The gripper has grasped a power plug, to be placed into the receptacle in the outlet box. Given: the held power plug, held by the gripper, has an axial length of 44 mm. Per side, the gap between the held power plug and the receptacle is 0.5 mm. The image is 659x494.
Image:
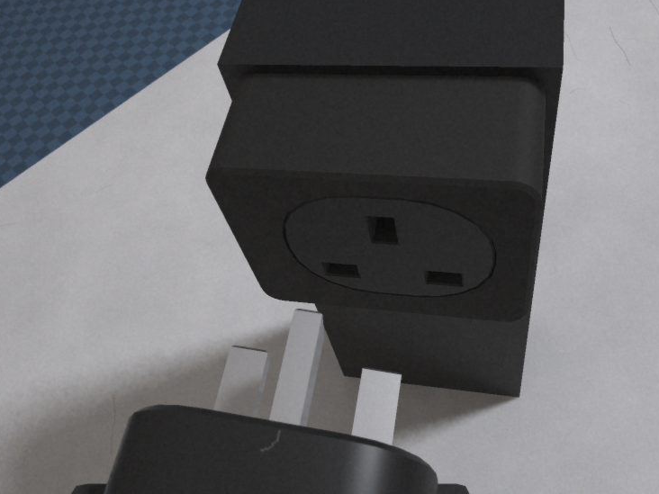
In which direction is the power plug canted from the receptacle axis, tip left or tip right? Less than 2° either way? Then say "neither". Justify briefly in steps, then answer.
Tip at (313,339)
20 mm back along its center line: (285,472)
If it were straight, that would be at (284,471)
The difference has a component of 1.1 px right
At about 7.18 px/mm, that's 1.1 / 7.18 = 0.2 mm
Its rear end leans asin(0.2 / 20) = 1° that way, so its tip points left
Answer: neither

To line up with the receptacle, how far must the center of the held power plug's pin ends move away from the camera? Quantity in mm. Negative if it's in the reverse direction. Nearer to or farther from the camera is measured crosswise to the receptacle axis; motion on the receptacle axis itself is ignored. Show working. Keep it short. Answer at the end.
Tip at (313,339), receptacle at (387,251)
Gap along the axis ≈ 30.6 mm
Pushed straight in, it lands at (347,181)
Its miss has a component of 61.2 px towards the camera
Scale that way ≈ 2.85 px/mm
Offset = 61.2 / 2.85 = 21.5 mm
Answer: 21.5

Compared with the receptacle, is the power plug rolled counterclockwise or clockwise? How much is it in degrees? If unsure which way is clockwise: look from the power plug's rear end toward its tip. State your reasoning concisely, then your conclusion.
Across its tip, its midline runs from (224,325) to (404,354)
Matched to the receptacle, that would run from (227,330) to (404,349)
So it's rolled about 8° clockwise
Answer: 8° clockwise

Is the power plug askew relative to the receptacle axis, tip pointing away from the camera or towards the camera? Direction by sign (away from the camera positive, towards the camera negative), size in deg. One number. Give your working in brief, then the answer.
Tip at (313,339)
20 mm back along its center line: (285,472)
If it were straight, that would be at (284,471)
The difference has a component of 0.6 px away from the camera
At about 1.63 px/mm, that's 0.6 / 1.63 = 0.4 mm
Its rear end leans asin(0.4 / 20) = 1° that way, so its tip points towards the camera
Answer: -1
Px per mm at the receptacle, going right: 5.0
